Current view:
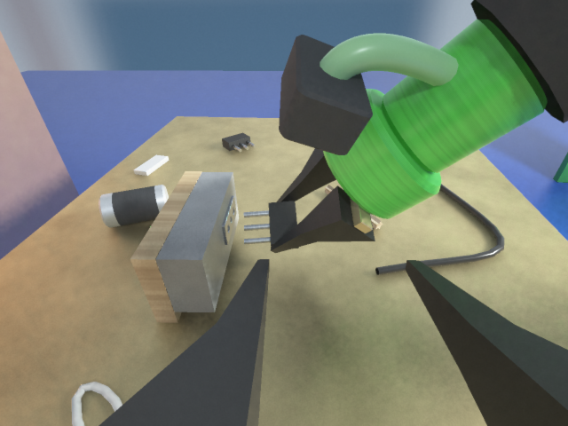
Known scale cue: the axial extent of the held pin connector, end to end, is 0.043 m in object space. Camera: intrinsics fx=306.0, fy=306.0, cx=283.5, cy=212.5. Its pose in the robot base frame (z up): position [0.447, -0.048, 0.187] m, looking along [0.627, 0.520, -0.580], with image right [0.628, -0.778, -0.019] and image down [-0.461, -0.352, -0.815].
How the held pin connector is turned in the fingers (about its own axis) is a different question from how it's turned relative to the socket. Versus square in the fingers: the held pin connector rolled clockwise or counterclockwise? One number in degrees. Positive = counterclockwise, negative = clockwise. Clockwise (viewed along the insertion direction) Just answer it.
12.1
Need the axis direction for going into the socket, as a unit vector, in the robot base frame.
[-0.60, 0.80, 0.00]
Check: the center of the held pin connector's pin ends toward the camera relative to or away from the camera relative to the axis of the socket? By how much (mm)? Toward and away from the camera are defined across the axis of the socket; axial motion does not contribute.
Can't tell exactly from this view: probably between 2.0 mm toward and 14.0 mm away. I'd look again from closer, or from another side.
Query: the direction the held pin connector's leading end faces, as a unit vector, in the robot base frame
[-0.66, 0.75, -0.04]
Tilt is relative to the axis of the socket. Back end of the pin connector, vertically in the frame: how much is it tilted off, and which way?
4.5°, up
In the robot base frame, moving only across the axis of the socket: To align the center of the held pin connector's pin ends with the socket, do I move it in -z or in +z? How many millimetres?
+z, 6.0 mm
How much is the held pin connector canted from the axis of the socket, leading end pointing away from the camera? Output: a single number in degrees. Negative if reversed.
-2.3
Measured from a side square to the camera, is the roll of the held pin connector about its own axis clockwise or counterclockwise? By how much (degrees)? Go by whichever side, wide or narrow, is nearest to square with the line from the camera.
Clockwise, 25.2°
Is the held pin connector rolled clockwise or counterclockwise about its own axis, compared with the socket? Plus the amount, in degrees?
Counterclockwise, 27.1°
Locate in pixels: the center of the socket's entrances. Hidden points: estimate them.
(231, 219)
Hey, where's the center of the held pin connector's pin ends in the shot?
(244, 228)
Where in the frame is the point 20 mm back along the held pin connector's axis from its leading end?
(268, 226)
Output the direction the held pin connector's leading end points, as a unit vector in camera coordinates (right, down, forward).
[-1.00, 0.07, -0.01]
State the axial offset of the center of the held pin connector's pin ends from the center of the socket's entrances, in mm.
10.7 mm
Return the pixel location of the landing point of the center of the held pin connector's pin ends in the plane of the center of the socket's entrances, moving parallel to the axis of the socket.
(231, 228)
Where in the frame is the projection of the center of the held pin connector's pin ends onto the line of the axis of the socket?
(244, 219)
